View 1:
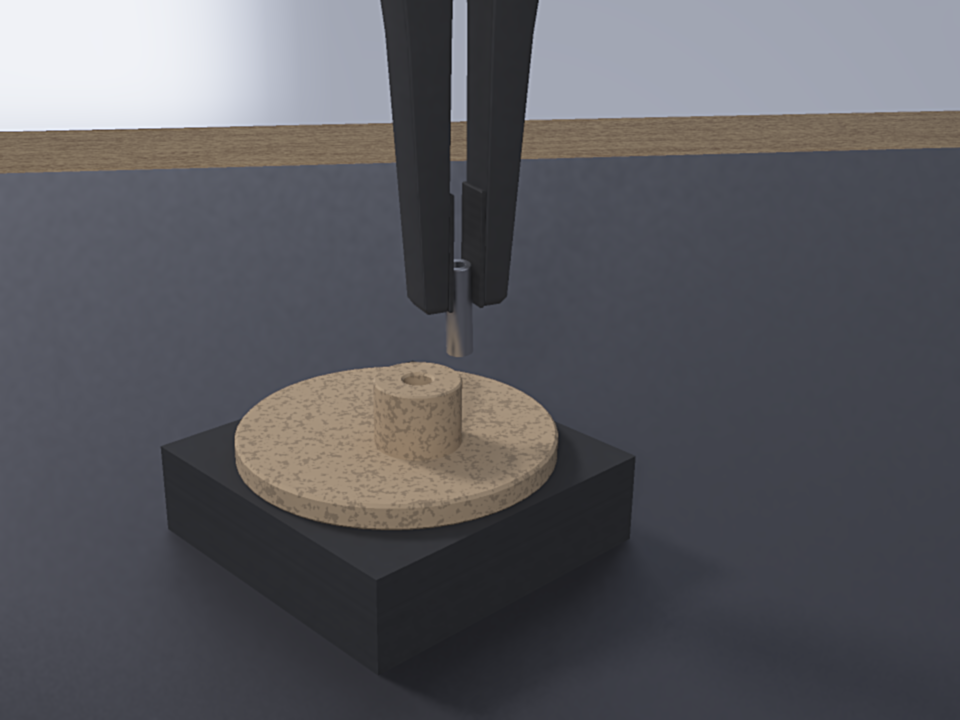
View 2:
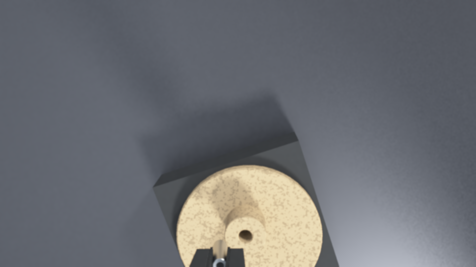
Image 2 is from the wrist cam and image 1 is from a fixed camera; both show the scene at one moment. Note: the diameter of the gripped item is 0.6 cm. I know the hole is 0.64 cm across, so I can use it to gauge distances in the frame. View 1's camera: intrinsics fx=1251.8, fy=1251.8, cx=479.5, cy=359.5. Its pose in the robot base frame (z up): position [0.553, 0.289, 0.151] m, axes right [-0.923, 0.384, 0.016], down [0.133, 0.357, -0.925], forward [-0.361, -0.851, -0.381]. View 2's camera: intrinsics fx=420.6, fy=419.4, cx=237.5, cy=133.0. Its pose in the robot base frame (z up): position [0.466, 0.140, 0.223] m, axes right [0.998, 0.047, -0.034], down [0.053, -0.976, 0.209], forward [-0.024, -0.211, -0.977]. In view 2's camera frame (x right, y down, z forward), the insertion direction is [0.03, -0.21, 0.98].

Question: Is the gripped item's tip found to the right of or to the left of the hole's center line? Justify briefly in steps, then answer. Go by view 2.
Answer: Tip at (220, 245), hole at (245, 236)
Gap along the axis ≈ 3.7 mm
Pushed straight in, it lands at (220, 242)
Its miss has a component of 23.9 px to the left
Scale that way ≈ 2.16 px/mm
Offset = 23.9 / 2.16 = 11.1 mm
So: Left
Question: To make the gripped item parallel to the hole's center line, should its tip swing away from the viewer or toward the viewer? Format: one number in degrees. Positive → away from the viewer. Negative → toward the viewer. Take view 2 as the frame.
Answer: -6
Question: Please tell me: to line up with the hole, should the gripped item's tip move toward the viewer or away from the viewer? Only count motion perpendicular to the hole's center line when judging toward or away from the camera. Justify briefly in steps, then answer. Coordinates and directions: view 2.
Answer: View 2: tip at (220, 245), hole at (245, 236)
View 1: tip at (459, 350), hole at (417, 378)
Let g be the gap along the axis, d the offset away from view 2's camera, and s the offset to the right in view 2
s ≈ -11.1 mm
In view 2 it looks 4.7 mm out along the axis: 0.44 g + 0.9 d + 0.06 s = 4.7
In view 1 it looks 6.3 mm out along the axis: 0.92 g + 0.38 d - 0.12 s = 6.3
Solving: g = 3.7 mm, d = 4.2 mm
So: Toward
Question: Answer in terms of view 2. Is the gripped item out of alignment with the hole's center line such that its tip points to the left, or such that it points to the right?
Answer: Left
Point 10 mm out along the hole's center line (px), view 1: (417, 336)
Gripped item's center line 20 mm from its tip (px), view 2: (220, 264)
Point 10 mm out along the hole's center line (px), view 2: (244, 246)
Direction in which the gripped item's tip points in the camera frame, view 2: [-0.04, -0.12, 0.99]
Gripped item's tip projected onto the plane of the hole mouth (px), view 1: (459, 365)
